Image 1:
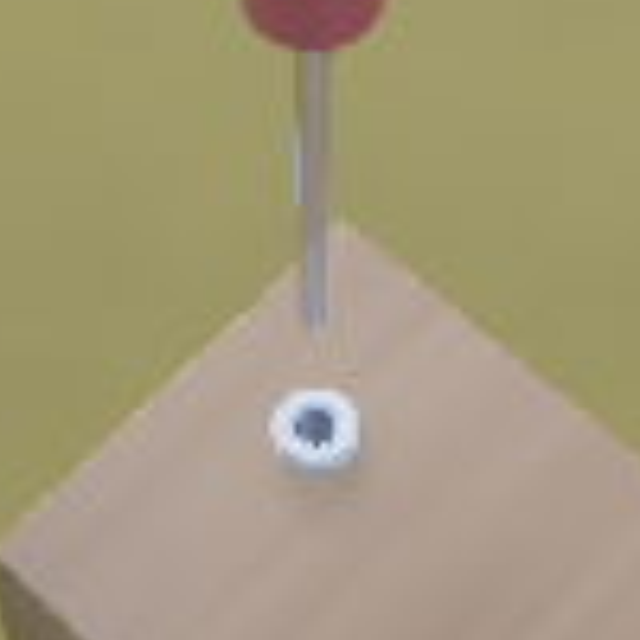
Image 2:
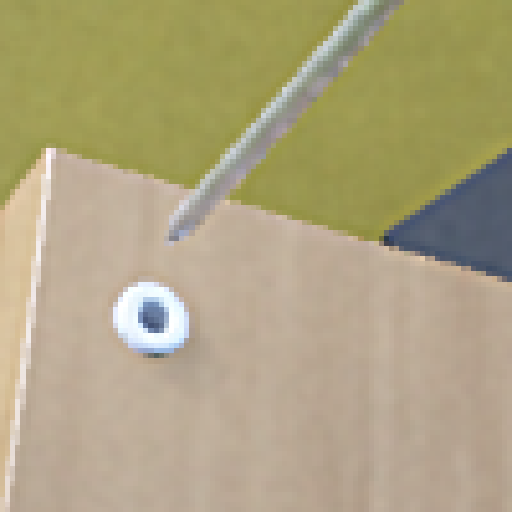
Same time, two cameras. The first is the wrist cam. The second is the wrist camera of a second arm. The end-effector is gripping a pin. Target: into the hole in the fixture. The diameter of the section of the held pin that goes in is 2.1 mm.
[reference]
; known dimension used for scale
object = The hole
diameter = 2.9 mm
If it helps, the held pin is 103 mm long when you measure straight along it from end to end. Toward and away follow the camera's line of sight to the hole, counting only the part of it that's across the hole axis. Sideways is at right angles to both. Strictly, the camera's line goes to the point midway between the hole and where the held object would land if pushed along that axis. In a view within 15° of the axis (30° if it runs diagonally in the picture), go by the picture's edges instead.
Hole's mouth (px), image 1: [315, 425]
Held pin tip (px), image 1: [312, 332]
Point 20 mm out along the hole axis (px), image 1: [312, 285]
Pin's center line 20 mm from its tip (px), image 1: [312, 180]
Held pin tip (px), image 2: [165, 242]
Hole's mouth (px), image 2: [156, 316]
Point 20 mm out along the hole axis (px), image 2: [271, 197]
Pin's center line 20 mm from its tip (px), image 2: [287, 108]
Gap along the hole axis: 6.9 mm
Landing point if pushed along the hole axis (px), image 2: [130, 281]
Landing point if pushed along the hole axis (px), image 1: [313, 379]

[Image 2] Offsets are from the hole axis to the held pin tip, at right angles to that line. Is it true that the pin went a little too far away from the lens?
Yes

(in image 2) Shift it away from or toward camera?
Toward
